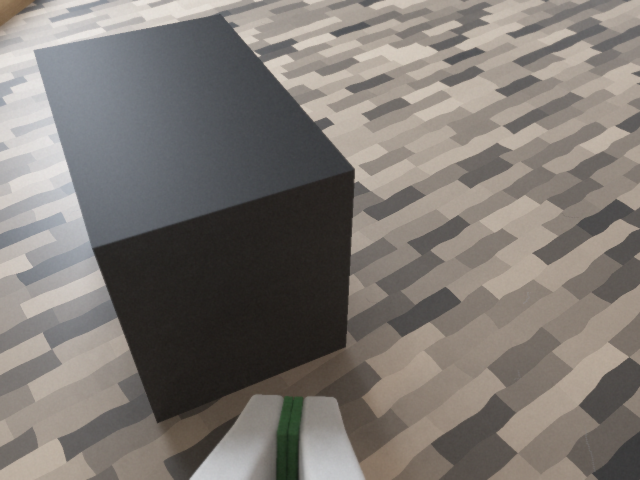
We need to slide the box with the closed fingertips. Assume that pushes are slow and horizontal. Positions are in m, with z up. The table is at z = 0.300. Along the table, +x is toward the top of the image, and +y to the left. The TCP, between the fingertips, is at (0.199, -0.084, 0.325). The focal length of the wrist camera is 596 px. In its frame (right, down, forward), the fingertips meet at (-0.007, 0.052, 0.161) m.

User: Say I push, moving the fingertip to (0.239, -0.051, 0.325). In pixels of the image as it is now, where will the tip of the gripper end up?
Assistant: (191, 316)

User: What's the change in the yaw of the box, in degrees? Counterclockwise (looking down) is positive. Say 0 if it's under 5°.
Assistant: -12
